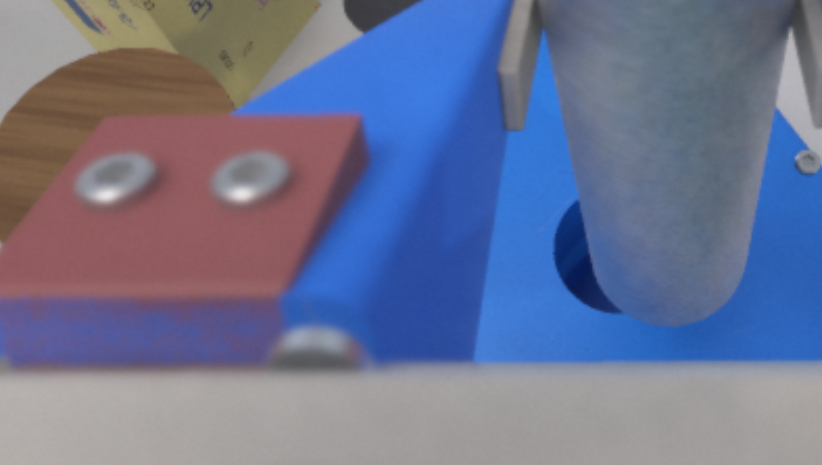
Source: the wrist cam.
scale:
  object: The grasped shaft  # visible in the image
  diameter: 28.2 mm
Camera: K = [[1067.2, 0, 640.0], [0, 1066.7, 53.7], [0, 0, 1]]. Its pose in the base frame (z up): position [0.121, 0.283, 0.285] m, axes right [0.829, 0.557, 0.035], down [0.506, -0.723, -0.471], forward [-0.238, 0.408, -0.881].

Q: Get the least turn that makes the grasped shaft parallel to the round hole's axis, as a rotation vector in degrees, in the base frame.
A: [-1, 4, 0]
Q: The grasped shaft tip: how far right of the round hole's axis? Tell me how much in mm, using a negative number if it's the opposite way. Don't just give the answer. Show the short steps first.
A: Tip at (668, 252), round hole at (620, 247)
Gap along the axis ≈ 30.7 mm
Pushed straight in, it lands at (660, 298)
Its miss has a component of 45.5 px right
Scale that way ≈ 4.75 px/mm
Offset = 45.5 / 4.75 = 9.6 mm
Answer: 9.6
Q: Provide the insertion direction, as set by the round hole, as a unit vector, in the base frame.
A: [0.00, 0.00, -1.00]
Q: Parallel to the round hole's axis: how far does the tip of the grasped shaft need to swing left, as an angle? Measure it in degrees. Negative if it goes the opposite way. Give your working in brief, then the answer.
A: Tip at (668, 252)
50 mm back along its center line: (667, 137)
If it were straight, that would be at (689, 144)
The difference has a component of 22.1 px left
At about 7.06 px/mm, that's 22.1 / 7.06 = 3.1 mm
Its upper end leans asin(3.1 / 50) = 4° that way, so its tip points right
Answer: 4
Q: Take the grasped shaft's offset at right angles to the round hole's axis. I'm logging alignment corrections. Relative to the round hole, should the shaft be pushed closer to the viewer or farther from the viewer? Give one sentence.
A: It should be pushed farther from the viewer.
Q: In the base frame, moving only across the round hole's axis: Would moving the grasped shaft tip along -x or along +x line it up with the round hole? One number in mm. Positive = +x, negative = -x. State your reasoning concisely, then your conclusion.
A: Move right ≈ -9.6 mm, along [0.89, 0.46, 0.00]
Move farther from the camera ≈ 9.8 mm, along [-0.46, 0.89, 0.00]
x: -9.6 × 0.89 + 9.8 × -0.46 = -13.1 mm
Answer: -13.1
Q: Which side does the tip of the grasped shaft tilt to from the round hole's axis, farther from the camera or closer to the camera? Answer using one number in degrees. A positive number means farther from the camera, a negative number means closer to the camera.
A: -1
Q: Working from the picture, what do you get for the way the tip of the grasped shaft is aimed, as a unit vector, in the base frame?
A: [0.06, 0.02, -1.00]
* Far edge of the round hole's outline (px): (628, 185)
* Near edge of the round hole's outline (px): (611, 313)
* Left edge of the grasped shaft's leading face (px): (603, 246)
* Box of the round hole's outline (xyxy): [553, 184, 686, 313]
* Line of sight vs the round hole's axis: 18°
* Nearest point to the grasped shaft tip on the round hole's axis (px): (623, 196)
